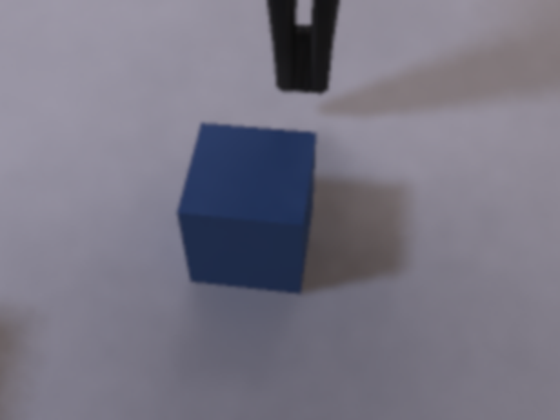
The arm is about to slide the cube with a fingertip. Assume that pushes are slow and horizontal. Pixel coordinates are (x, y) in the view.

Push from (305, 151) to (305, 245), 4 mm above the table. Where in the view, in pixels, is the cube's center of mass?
(251, 209)

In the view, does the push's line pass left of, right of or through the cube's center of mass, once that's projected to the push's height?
Right of it

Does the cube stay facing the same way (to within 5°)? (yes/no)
no
